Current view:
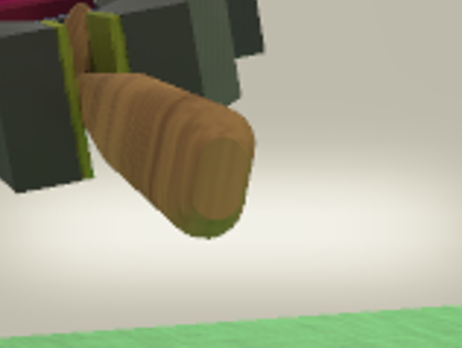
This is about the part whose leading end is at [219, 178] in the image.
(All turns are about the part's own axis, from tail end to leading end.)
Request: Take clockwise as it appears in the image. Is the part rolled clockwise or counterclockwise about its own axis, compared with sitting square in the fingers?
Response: clockwise
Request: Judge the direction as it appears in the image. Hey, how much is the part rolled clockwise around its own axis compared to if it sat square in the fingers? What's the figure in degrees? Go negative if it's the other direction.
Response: 20.6
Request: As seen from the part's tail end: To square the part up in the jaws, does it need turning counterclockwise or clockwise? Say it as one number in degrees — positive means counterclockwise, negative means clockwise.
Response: -20.6
